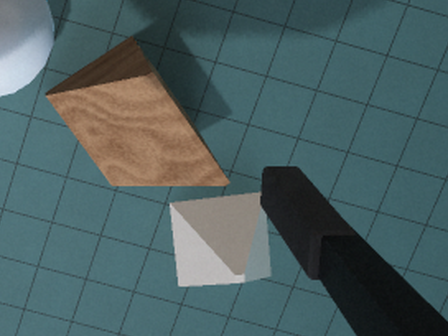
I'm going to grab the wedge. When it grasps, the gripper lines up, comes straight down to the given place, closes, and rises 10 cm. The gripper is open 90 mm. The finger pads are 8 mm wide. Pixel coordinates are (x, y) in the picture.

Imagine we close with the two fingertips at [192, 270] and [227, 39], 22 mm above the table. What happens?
It slips out as the fingers close.
